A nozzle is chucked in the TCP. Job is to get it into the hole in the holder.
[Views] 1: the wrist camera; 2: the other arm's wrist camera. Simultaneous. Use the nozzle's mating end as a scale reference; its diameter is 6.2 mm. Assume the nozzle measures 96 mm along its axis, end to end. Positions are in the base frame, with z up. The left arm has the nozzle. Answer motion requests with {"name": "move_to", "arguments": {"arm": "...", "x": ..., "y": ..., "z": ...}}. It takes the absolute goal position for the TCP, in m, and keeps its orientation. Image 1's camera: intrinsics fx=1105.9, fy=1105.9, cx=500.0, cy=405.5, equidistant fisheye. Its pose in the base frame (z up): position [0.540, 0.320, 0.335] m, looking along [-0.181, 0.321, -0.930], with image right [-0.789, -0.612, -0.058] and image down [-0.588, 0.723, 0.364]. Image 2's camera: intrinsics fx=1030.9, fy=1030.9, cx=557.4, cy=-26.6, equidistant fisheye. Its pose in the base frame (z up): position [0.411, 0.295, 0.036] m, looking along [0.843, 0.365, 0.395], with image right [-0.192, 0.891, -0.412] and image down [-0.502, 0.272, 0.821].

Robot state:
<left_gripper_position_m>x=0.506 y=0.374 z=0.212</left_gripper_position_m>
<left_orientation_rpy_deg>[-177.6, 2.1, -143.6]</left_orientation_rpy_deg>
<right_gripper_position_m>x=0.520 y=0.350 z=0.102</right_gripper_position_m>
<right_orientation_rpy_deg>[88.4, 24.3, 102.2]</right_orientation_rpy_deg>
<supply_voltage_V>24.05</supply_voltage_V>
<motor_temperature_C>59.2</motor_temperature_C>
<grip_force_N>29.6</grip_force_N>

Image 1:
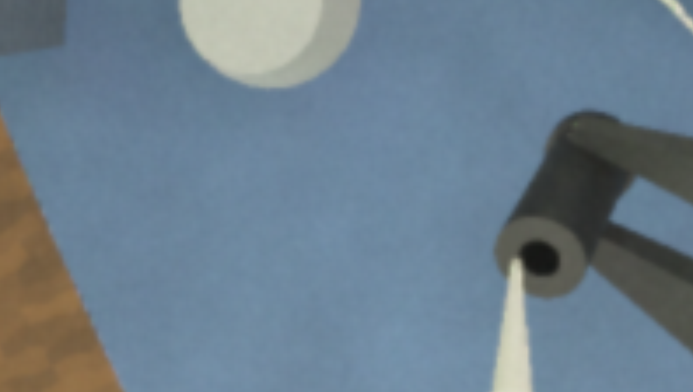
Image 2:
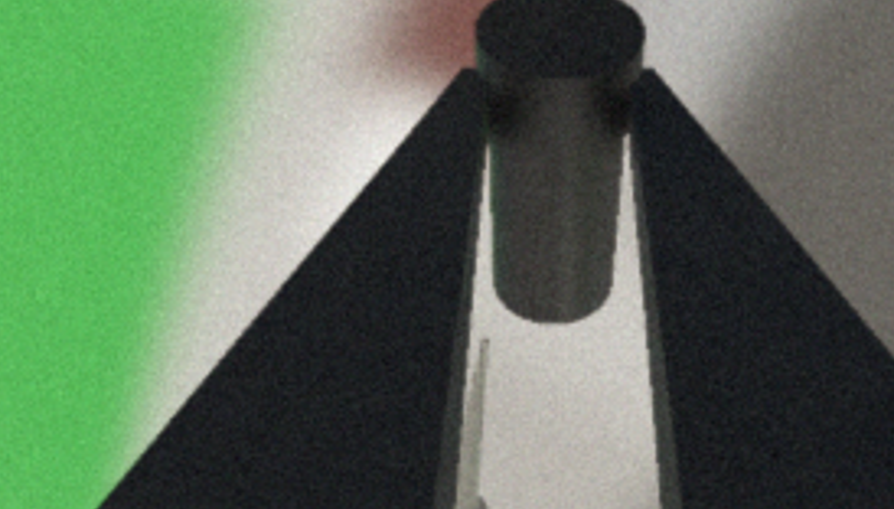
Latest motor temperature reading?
59.2 C
